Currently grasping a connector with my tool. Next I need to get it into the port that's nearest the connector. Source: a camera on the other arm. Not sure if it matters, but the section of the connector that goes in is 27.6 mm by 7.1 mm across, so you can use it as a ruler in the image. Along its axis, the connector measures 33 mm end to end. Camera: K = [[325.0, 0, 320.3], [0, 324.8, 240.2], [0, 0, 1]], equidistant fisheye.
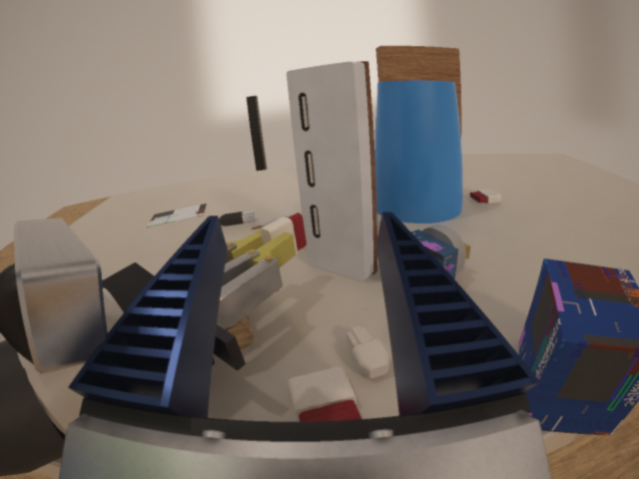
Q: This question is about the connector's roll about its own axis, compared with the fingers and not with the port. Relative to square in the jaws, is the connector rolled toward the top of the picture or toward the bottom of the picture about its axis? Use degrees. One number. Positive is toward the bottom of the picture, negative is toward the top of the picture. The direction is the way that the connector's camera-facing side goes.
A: 0
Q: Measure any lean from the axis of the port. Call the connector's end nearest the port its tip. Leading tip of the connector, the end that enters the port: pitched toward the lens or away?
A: Toward the lens
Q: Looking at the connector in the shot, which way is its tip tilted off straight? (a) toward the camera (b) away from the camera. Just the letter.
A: a
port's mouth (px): (315, 221)
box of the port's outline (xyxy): [310, 204, 320, 238]
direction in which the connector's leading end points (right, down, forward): [0.66, -0.41, 0.63]
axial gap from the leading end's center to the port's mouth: 16 mm
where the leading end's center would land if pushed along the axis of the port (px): (315, 221)
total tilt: 5°
